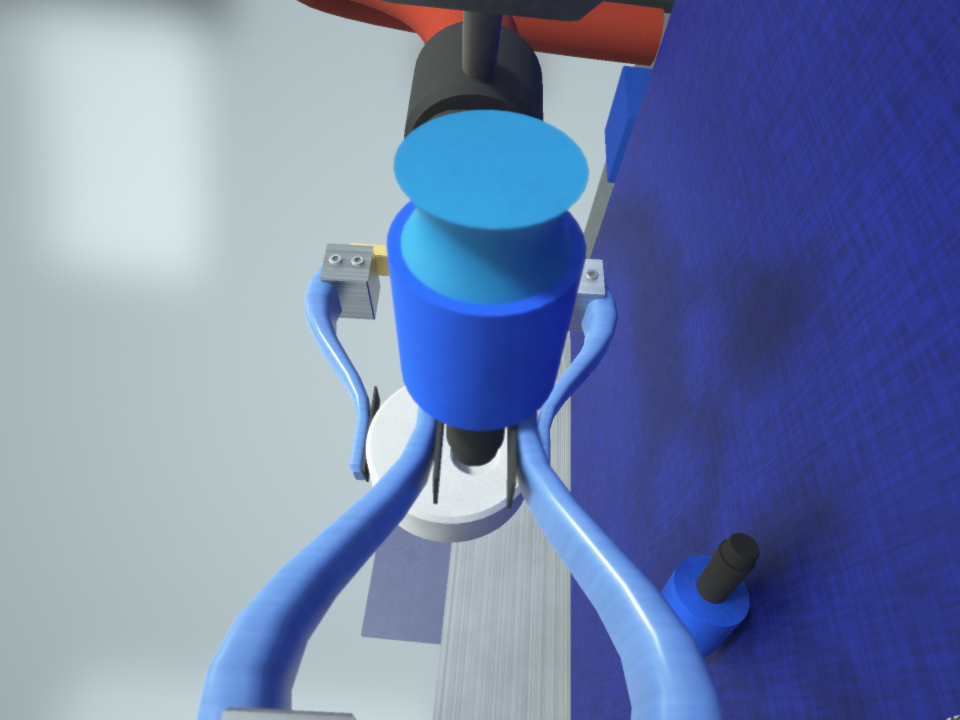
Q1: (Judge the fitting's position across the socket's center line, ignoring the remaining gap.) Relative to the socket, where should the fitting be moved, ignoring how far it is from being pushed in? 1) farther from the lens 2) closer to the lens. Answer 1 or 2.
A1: 1
